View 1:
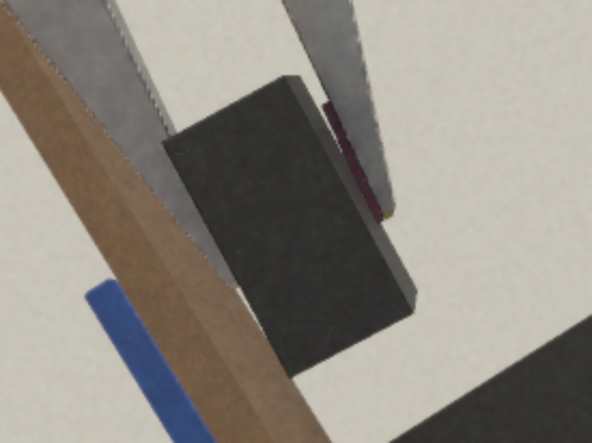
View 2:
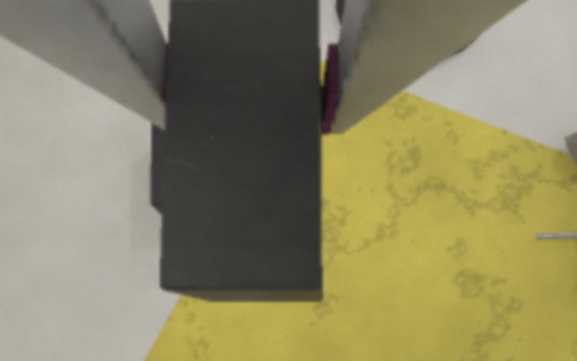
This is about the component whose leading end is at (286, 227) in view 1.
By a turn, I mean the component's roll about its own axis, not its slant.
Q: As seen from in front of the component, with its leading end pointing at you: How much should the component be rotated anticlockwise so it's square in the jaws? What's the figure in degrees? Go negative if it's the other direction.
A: -3
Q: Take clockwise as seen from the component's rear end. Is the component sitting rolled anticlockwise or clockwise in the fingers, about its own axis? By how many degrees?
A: clockwise, 3°
